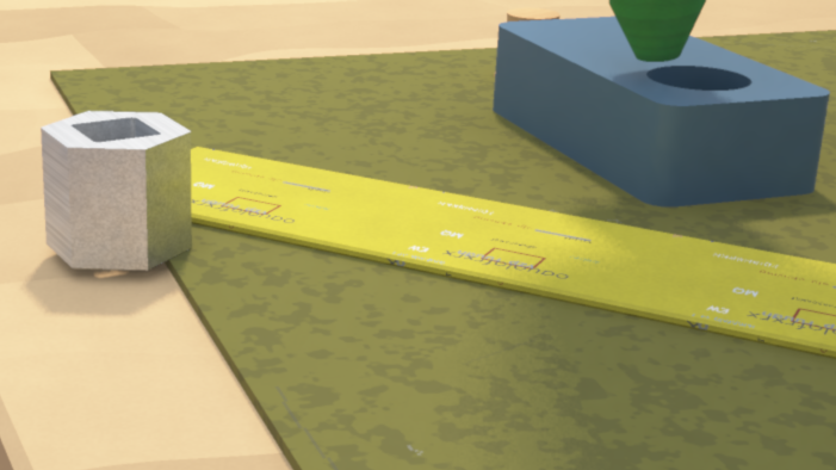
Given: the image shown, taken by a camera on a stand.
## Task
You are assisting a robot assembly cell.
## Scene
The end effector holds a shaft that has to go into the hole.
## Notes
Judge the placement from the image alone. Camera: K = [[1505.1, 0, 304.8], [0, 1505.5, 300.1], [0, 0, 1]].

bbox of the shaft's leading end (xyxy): [635, 49, 680, 62]
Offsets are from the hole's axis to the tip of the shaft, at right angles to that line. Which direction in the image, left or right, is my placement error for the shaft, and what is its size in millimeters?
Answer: Left, 9.2 mm
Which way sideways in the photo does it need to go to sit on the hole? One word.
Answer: right
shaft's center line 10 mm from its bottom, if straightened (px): [662, 9]
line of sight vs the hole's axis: 77°
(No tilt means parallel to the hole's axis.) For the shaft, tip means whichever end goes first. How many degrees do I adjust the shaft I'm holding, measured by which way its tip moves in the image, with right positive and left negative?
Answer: -6°
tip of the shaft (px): [657, 55]
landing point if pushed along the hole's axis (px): [655, 72]
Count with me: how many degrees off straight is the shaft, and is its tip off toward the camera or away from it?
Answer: 5 degrees, away from the camera.
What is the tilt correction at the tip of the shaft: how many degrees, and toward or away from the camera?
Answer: 5° toward the camera
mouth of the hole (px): [698, 77]
